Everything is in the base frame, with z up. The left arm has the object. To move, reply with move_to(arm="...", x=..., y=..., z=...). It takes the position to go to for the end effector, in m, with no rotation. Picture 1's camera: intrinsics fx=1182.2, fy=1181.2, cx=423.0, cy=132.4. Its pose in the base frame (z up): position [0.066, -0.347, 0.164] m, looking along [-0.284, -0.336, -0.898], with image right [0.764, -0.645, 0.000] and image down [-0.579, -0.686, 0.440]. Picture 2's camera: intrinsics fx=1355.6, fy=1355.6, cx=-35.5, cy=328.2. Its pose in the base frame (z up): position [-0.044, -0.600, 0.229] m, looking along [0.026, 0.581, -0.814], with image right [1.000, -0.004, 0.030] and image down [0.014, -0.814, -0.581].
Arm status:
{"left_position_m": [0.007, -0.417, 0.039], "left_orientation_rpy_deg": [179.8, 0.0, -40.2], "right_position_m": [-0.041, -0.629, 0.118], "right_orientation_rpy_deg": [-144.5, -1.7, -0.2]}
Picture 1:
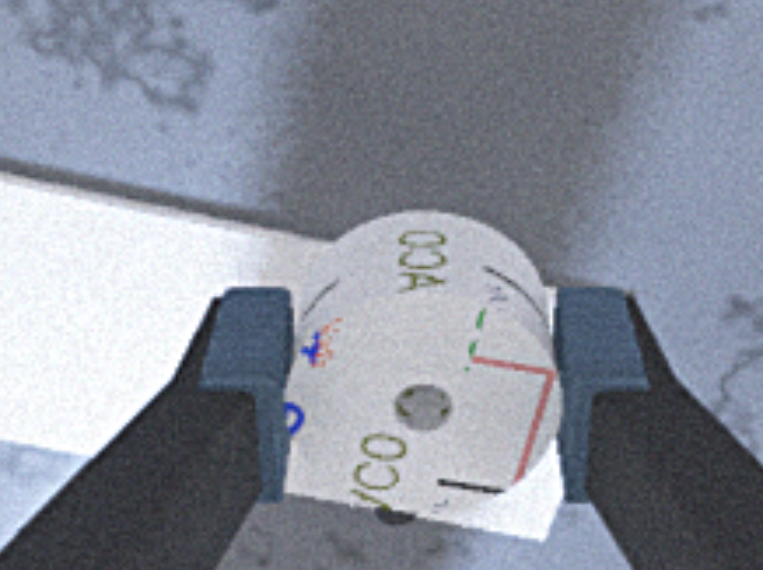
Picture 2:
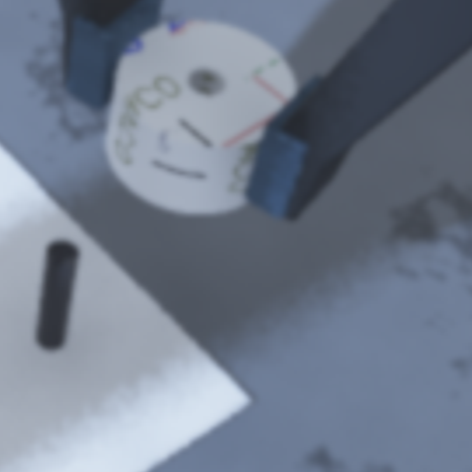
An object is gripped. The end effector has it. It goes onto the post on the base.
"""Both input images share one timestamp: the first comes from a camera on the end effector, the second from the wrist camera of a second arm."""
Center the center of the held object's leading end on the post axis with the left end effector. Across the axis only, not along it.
move_to(arm="left", x=-0.019, y=-0.442, z=0.039)
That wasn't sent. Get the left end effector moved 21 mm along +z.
move_to(arm="left", x=0.007, y=-0.417, z=0.060)
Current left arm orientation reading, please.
[179.8, 0.0, -40.2]
